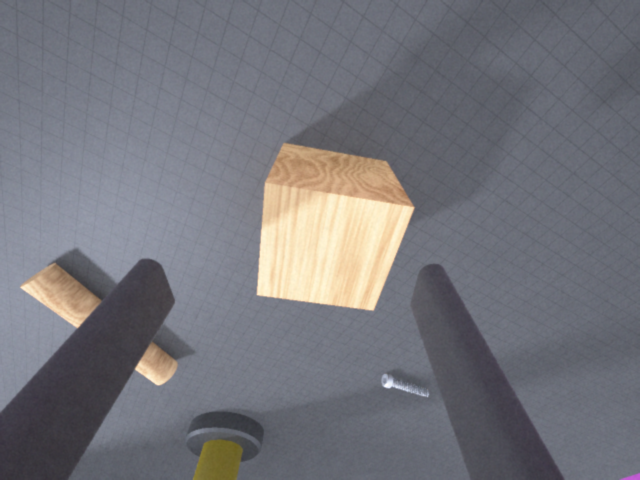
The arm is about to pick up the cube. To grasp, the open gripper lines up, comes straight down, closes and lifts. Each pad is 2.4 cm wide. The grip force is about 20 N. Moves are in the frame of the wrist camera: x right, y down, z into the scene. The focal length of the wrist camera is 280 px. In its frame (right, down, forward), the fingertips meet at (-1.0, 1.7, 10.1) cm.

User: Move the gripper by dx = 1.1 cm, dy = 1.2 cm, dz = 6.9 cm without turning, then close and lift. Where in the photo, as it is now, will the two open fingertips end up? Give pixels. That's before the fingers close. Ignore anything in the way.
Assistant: (249, 286) and (393, 288)

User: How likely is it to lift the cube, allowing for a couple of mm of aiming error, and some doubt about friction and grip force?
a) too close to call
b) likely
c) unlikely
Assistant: c

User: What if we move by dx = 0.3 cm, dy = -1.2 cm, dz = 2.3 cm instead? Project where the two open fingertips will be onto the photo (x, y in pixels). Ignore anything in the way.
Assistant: (203, 249) and (402, 252)

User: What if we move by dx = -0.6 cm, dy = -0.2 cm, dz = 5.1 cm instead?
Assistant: (209, 264) and (371, 267)
